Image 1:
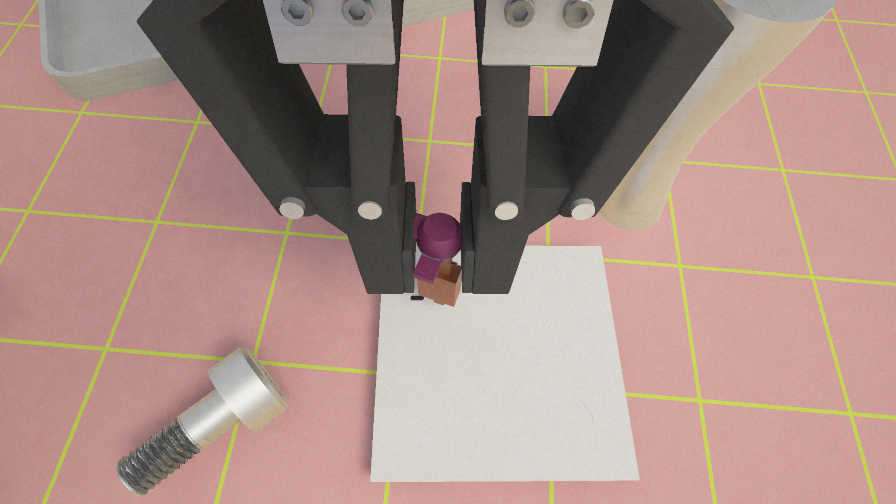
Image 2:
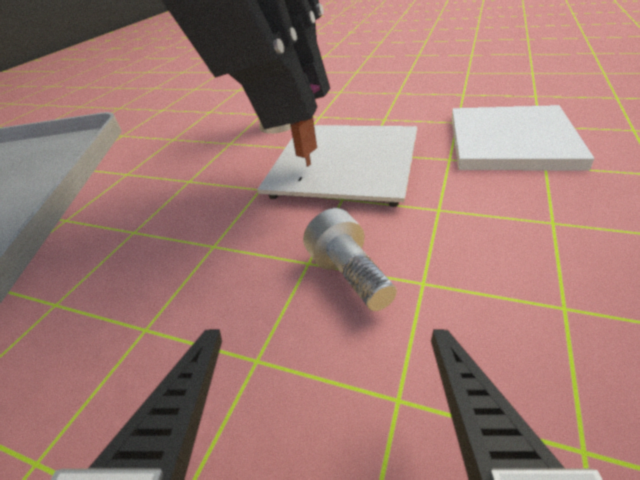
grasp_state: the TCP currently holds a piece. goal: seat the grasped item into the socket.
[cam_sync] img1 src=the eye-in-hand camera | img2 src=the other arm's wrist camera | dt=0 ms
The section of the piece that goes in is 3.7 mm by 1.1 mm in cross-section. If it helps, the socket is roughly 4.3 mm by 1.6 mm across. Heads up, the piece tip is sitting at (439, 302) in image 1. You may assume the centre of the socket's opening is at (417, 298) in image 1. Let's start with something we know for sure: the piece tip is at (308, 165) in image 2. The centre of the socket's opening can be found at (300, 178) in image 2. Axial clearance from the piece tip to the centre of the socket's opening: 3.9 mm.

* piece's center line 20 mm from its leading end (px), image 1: (439, 276)
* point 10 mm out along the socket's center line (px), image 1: (416, 285)
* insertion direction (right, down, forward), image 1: [-0.03, 0.46, 0.89]
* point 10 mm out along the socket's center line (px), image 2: (297, 162)
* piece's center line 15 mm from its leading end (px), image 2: (304, 139)
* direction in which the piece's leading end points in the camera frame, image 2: [0.11, 0.76, 0.65]
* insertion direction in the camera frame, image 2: [0.11, 0.76, 0.64]
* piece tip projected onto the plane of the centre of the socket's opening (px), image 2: (309, 171)
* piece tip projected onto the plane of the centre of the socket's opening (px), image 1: (439, 307)
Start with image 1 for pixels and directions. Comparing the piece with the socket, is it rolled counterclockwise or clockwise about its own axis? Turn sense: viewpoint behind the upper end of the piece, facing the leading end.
clockwise
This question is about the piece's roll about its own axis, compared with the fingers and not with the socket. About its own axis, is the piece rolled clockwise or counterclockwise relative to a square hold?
clockwise
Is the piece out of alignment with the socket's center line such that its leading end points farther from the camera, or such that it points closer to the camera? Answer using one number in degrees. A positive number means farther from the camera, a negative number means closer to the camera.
0
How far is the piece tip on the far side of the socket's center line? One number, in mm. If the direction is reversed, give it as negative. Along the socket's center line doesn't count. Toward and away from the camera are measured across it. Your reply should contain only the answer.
-3
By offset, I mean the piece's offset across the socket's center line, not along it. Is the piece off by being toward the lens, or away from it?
Toward the lens, 3 mm.
